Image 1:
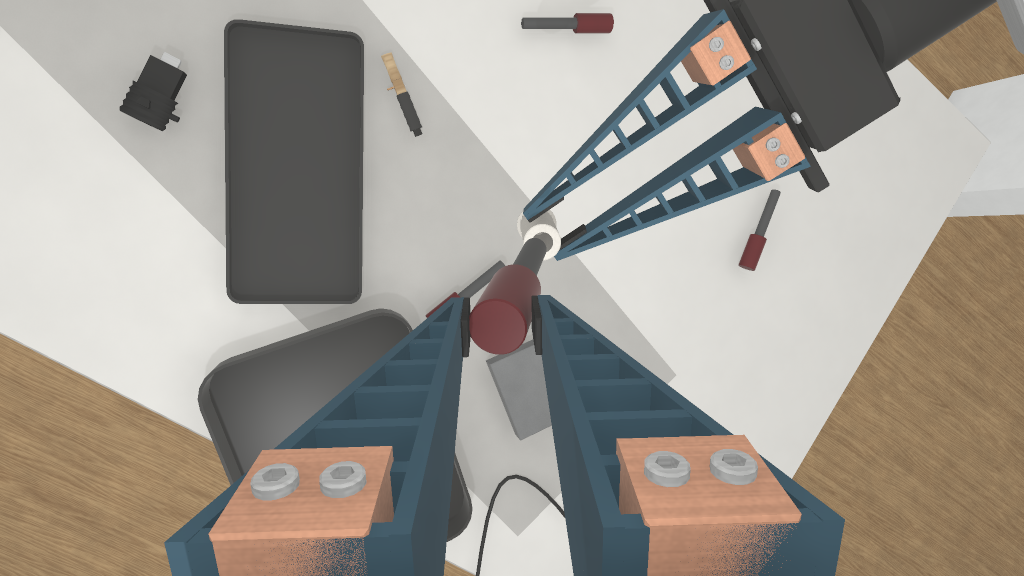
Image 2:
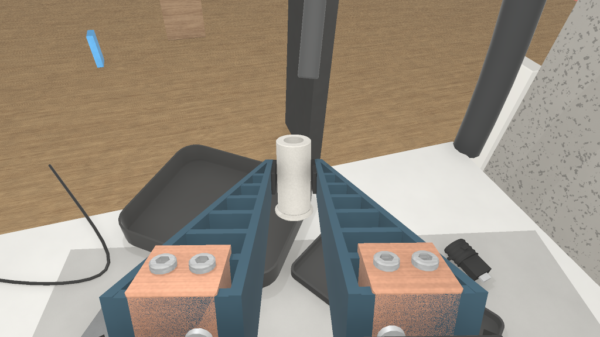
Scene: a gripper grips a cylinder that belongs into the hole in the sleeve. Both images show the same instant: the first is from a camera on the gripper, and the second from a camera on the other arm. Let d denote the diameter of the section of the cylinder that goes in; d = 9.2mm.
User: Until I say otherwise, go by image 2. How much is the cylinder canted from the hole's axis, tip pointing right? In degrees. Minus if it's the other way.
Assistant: -5

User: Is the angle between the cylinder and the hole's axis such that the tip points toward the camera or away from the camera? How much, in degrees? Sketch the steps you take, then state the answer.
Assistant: If it were straight, the cylinder would be seen about 79° from end-on
It's seen about 89° from end-on
Its rear end leans 89 - 79 = 10° away from the camera, so its tip points toward the camera
Final answer: Toward, 10 degrees
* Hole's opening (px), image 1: [542, 242]
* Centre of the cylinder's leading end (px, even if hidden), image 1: [535, 248]
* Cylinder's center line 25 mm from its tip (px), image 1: [525, 267]
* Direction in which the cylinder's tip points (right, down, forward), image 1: [0.17, -0.33, 0.93]
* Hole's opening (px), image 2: [293, 140]
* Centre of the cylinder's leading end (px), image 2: [307, 78]
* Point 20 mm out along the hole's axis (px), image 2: [293, 97]
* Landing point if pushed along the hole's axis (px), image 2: [307, 138]
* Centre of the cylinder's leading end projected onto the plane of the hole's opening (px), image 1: [530, 232]
